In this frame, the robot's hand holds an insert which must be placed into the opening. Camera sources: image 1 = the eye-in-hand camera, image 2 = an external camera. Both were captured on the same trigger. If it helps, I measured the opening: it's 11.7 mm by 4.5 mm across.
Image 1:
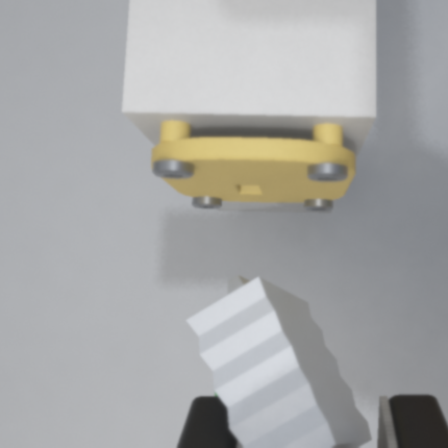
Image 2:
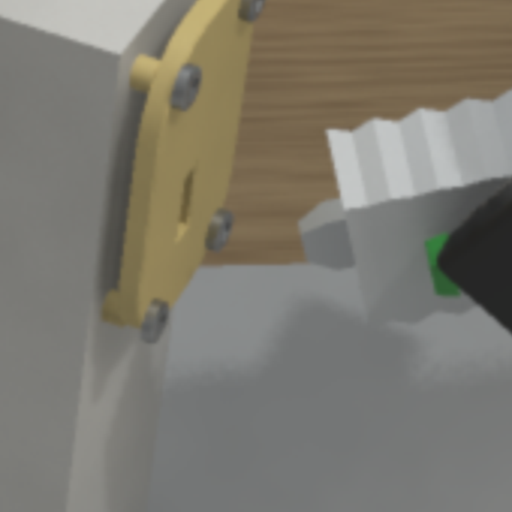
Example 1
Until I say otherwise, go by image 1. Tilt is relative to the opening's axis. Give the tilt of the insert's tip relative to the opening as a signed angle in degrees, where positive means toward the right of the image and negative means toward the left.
-25°
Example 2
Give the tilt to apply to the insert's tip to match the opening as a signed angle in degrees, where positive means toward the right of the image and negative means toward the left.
+25°
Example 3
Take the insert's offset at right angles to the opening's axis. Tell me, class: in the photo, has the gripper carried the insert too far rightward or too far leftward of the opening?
It has carried it too far leftward.
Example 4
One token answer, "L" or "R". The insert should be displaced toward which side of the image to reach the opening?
R
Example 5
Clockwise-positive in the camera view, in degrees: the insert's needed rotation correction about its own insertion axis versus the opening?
16°
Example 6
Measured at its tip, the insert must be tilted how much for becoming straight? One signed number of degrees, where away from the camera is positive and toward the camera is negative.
-21°
